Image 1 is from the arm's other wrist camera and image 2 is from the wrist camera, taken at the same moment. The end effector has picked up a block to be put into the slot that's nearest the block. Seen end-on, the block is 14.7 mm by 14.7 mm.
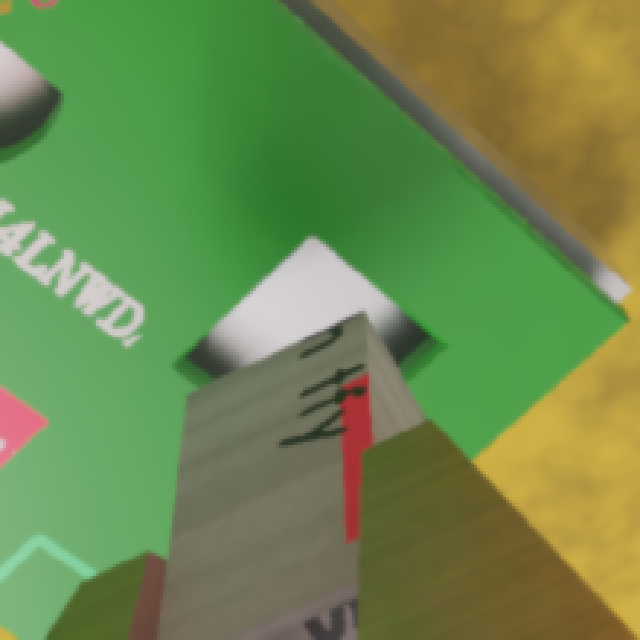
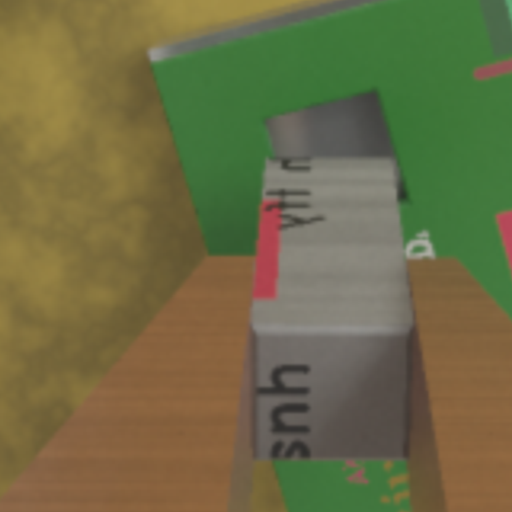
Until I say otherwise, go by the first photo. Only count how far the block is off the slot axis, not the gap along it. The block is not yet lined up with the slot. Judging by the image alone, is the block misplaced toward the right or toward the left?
Toward the left
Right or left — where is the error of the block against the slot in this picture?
Left
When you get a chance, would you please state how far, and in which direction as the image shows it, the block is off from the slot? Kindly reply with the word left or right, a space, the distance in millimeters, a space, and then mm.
left 0.6 mm
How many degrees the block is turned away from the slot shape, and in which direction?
16.8° clockwise
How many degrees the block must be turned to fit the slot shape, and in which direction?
16.8° counterclockwise
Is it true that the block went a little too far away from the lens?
No
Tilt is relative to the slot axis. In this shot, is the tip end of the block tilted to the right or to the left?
It's tilted to the right.
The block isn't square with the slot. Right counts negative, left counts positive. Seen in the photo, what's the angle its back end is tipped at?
7.0°
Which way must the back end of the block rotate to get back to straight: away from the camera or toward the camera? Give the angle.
Away from the camera, 7.6°
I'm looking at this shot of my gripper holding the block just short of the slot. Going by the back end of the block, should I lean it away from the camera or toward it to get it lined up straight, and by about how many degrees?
Away from the camera, 7.6°
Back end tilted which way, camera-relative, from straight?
Toward the camera.
